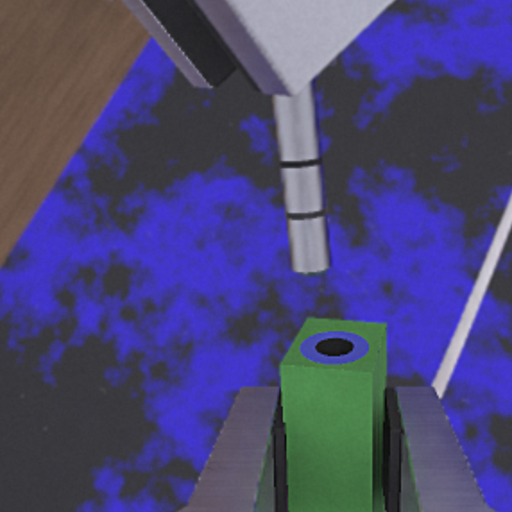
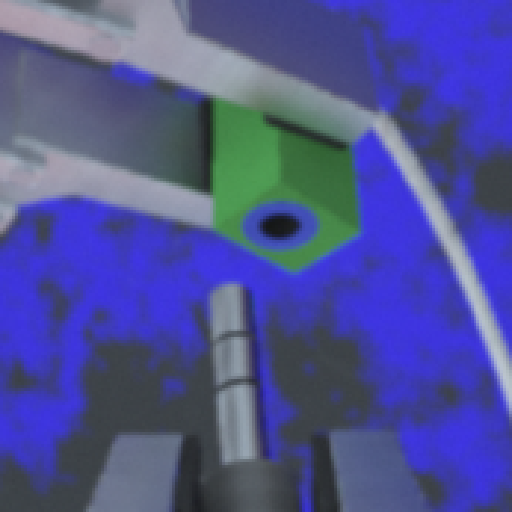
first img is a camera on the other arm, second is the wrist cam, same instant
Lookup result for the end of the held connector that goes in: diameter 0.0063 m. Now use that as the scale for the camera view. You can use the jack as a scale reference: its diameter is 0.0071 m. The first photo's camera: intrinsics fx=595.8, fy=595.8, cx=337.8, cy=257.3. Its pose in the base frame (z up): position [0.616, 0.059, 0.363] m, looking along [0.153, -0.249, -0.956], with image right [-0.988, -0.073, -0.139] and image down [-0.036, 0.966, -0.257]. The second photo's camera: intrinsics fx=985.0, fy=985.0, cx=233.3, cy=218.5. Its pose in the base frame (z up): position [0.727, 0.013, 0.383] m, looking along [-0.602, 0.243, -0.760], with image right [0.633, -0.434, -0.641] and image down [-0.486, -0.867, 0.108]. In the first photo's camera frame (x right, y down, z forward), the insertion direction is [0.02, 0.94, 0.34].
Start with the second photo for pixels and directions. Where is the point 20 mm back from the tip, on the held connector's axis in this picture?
(242, 412)
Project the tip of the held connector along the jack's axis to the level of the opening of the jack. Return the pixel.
(232, 194)
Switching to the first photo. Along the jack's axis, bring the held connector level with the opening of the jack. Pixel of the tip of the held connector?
(316, 378)
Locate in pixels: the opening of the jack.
(334, 346)
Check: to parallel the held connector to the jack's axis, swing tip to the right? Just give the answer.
No
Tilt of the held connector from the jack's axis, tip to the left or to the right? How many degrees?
4 deg right
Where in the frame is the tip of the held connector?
(312, 271)
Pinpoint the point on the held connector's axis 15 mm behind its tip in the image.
(302, 175)
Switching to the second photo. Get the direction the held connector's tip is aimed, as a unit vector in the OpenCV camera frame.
[-0.08, -0.75, 0.65]
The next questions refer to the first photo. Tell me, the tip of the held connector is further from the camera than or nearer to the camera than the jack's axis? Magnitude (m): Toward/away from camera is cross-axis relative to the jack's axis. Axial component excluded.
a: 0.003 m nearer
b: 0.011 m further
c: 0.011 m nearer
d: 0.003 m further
c
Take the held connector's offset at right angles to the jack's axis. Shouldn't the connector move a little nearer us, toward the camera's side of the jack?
No
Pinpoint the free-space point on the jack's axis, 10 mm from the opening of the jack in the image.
(333, 296)
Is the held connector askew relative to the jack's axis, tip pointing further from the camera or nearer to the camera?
Nearer
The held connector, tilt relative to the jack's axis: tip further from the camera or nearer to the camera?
Nearer
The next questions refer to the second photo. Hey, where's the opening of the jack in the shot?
(279, 226)
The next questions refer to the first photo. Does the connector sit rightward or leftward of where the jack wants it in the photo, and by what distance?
Leftward, 3 mm
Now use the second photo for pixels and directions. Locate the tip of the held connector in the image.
(231, 292)
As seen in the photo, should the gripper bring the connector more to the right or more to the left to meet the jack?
It should bring it more to the right.
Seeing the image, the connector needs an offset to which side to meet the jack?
The right
